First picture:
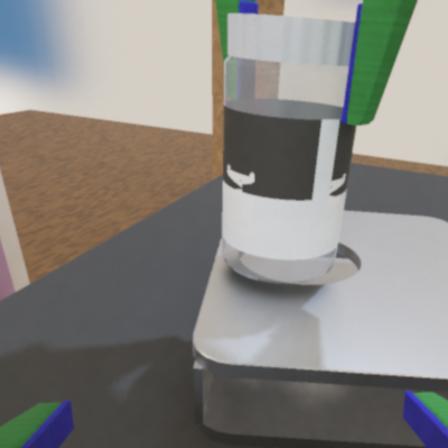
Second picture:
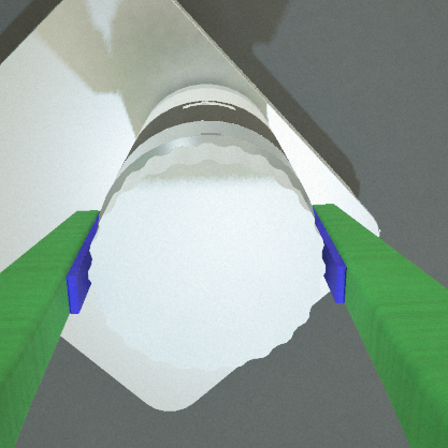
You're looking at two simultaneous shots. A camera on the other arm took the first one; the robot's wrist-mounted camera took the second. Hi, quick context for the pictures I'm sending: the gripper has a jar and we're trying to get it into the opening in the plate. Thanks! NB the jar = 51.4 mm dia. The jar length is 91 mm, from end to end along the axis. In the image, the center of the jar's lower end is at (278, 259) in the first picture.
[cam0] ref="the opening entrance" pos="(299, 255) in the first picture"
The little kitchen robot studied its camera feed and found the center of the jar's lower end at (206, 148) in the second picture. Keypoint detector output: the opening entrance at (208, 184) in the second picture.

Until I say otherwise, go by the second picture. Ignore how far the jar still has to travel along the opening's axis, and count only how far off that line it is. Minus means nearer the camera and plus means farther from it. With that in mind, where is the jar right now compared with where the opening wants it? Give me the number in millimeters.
-16.2 mm
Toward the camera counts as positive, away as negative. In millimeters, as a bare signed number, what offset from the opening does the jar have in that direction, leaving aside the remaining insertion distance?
16.2
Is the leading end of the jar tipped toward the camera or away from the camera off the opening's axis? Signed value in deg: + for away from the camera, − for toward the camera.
0
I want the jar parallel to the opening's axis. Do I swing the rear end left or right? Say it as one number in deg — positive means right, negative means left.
0
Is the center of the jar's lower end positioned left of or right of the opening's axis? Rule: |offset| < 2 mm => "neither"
neither
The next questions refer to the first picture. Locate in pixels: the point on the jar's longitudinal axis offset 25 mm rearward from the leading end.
(282, 205)
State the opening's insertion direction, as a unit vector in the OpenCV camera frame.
[-0.06, 0.83, 0.55]
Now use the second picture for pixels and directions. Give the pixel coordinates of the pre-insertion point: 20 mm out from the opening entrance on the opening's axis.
(208, 204)
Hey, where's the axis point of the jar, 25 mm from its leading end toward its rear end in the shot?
(207, 169)
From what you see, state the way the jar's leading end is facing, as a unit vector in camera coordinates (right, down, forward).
[-0.06, -0.26, 0.96]
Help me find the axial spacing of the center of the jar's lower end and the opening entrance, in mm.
2.8 mm
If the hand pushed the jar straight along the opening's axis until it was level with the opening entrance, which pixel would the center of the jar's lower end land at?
(206, 146)
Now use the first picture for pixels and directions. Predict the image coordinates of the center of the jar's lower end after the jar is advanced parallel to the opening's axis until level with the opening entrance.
(277, 265)
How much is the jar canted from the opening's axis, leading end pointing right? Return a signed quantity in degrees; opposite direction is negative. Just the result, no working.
0
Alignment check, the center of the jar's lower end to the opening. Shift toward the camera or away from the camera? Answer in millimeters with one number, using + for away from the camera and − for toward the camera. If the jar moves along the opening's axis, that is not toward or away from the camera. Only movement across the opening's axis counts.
12.8
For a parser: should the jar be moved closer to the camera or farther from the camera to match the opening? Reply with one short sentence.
It should be moved farther from the camera.
